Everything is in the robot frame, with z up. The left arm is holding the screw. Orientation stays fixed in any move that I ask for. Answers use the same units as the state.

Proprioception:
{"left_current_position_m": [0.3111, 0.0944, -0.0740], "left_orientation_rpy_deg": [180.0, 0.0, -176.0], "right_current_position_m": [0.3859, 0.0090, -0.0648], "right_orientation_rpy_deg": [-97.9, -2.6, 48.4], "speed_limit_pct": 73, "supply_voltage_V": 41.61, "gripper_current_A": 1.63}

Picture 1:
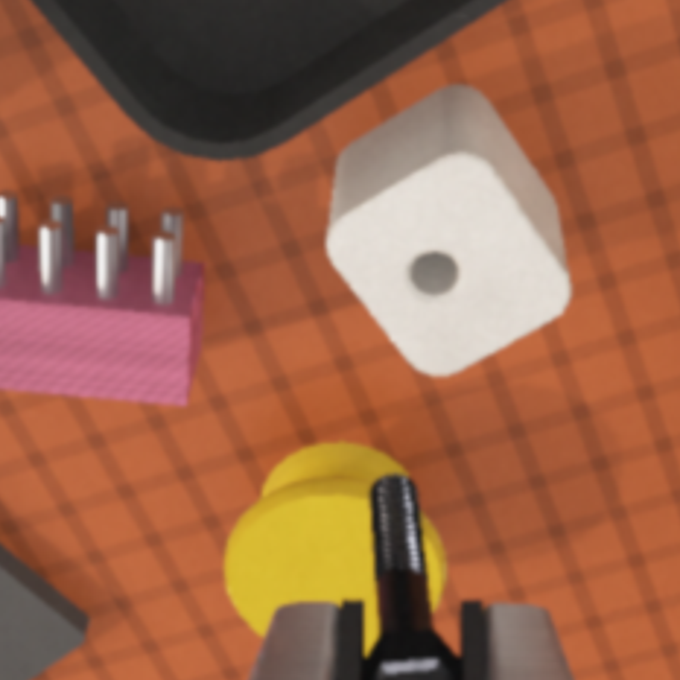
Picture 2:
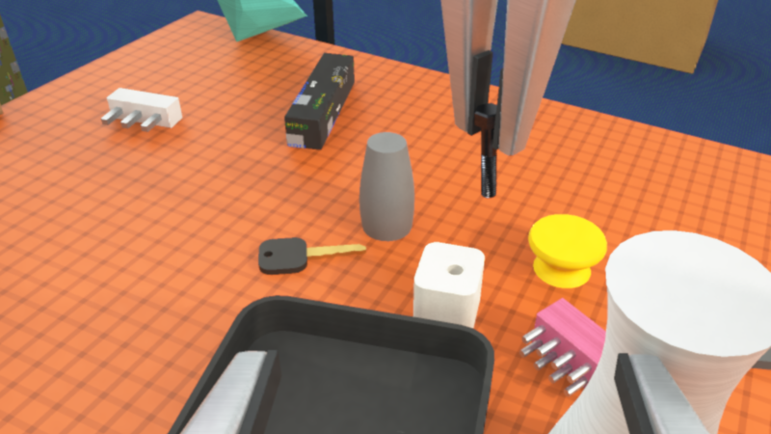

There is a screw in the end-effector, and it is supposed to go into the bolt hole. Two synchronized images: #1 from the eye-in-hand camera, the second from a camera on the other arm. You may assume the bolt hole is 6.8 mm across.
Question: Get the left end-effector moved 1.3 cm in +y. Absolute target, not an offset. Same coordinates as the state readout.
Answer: [0.3111, 0.1074, -0.0740]
